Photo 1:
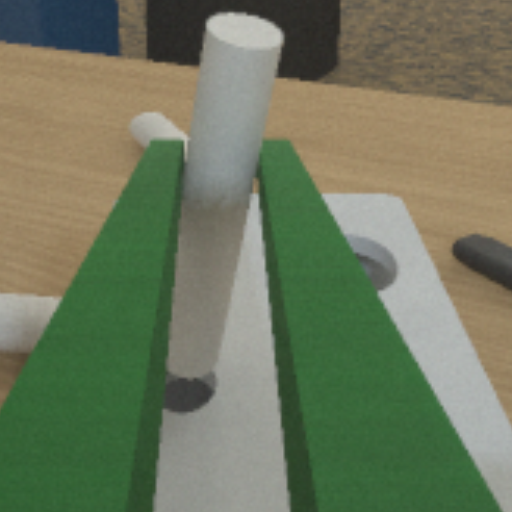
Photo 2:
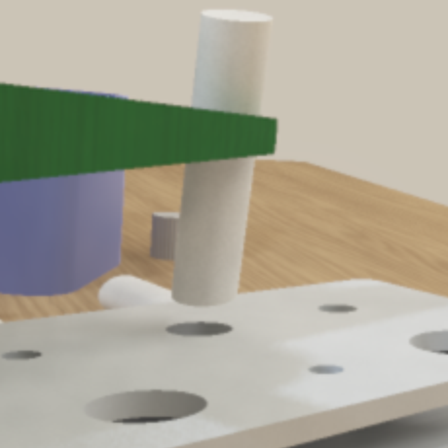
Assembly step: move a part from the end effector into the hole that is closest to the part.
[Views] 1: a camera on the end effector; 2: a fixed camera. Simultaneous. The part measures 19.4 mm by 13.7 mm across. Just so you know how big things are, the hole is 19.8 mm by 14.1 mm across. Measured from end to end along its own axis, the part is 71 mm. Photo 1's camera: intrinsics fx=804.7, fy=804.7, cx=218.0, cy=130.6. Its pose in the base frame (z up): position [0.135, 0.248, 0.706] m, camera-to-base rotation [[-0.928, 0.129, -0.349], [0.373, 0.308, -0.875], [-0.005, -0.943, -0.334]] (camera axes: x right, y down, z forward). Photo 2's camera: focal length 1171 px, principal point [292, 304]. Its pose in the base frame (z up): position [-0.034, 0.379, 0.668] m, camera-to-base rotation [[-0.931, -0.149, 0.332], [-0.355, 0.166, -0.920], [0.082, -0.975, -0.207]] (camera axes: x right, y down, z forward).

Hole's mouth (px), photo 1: [184, 382]
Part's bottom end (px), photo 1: [188, 346]
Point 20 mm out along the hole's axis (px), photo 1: [182, 302]
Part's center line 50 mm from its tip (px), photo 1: [225, 136]
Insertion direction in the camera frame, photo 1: [0.01, 0.94, 0.33]
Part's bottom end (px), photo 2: [204, 294]
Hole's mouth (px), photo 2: [199, 328]
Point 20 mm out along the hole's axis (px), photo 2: [204, 252]
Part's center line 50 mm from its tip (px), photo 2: [227, 103]
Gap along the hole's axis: 9.2 mm
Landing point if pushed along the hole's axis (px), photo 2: [202, 329]
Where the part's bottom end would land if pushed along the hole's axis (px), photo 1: [188, 383]

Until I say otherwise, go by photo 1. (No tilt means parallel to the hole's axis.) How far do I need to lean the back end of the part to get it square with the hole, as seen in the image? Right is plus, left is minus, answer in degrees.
-9.0°

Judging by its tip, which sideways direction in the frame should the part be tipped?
Right

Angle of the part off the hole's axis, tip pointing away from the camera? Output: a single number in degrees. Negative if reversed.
5.8
